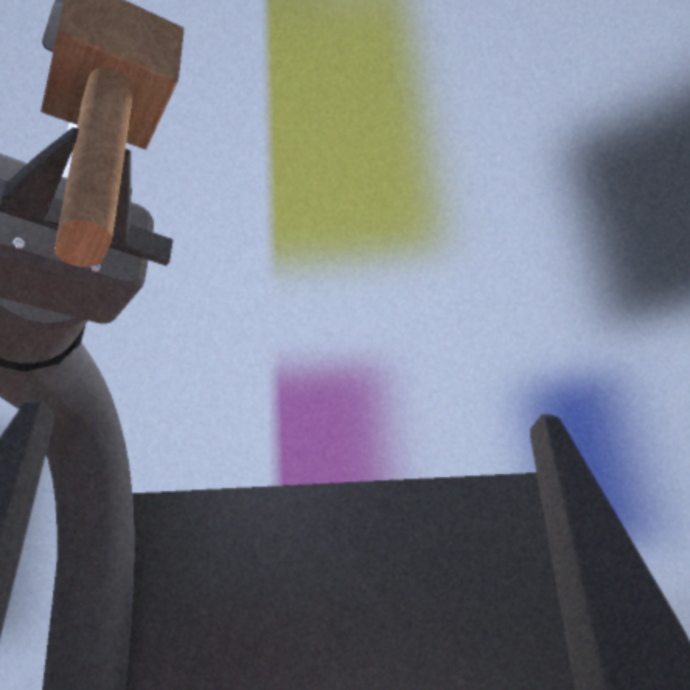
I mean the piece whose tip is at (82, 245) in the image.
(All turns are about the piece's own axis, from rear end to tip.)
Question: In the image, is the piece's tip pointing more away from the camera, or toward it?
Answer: toward
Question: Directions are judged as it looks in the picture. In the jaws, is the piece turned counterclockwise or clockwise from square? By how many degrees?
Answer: 3° counterclockwise
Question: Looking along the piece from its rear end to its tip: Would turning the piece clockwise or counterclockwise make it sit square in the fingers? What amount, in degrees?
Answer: 3° counterclockwise
